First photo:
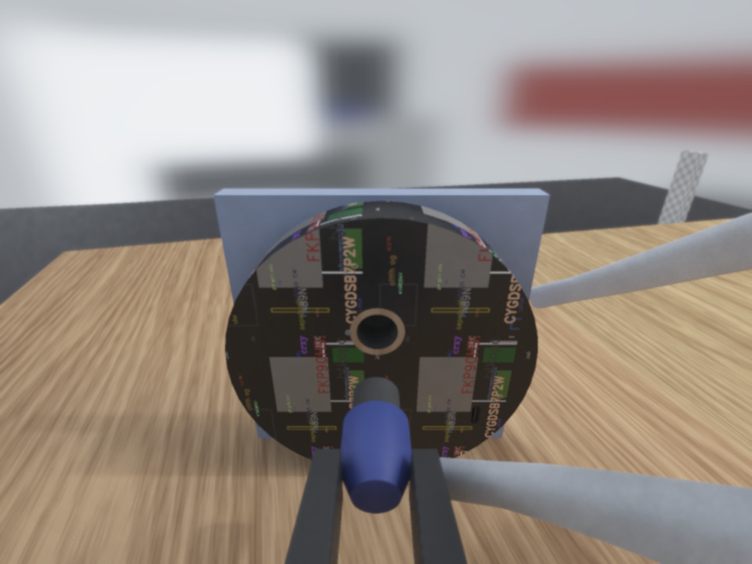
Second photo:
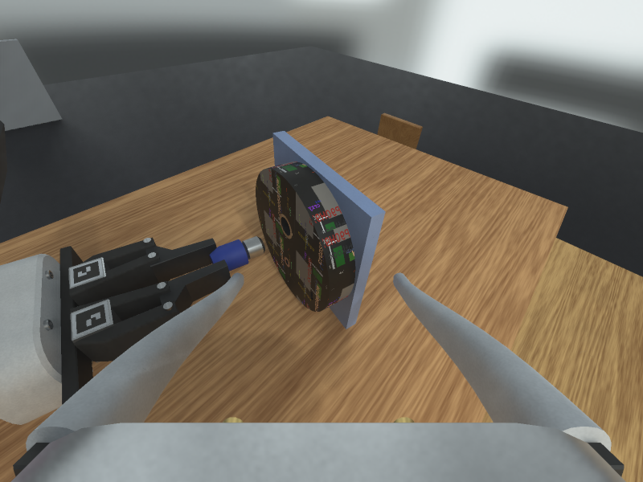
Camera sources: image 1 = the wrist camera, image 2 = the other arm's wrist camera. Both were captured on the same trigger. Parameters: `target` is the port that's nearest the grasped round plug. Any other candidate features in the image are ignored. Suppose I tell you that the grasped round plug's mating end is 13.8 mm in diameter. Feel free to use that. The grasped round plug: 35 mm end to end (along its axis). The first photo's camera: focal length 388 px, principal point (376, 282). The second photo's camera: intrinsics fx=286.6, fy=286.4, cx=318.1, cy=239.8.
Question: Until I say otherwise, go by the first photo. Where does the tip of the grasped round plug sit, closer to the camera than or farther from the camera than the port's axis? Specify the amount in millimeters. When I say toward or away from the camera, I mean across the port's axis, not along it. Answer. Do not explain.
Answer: 9.0 mm farther
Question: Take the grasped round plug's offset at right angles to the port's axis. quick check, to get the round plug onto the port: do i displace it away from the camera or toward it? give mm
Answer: toward the camera, 9.0 mm
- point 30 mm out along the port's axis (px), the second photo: (245, 241)
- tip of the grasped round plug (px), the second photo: (262, 244)
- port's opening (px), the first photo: (377, 332)
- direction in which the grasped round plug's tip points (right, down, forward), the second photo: [0.84, -0.34, 0.42]
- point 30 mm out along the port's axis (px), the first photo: (377, 394)
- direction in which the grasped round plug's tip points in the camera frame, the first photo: [0.00, -0.44, 0.90]
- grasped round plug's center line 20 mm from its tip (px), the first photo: (376, 443)
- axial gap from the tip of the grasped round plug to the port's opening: 18.4 mm
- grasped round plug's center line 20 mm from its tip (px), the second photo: (234, 254)
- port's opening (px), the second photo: (285, 226)
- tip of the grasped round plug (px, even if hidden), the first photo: (376, 390)
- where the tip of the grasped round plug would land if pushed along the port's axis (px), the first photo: (376, 354)
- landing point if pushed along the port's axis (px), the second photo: (285, 235)
